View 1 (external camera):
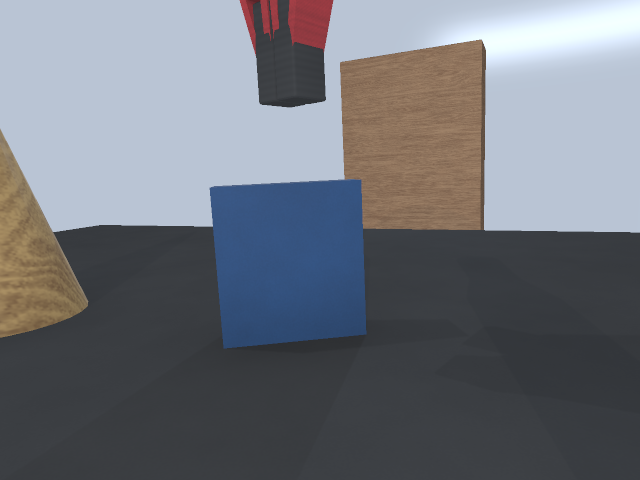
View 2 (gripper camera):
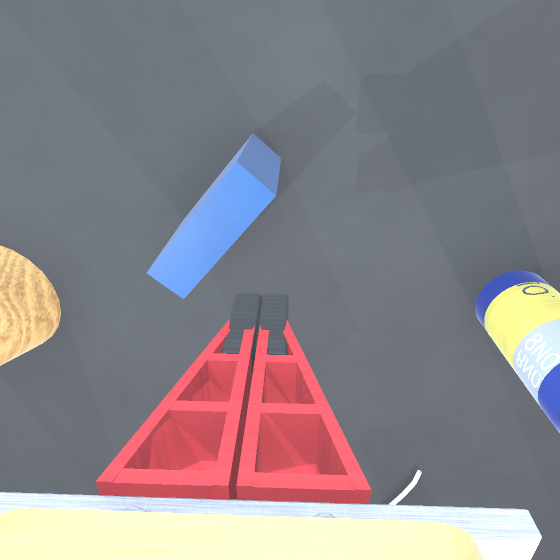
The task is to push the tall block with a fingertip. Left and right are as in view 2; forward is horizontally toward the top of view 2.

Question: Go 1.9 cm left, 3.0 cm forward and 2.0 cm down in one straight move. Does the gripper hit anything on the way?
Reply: No
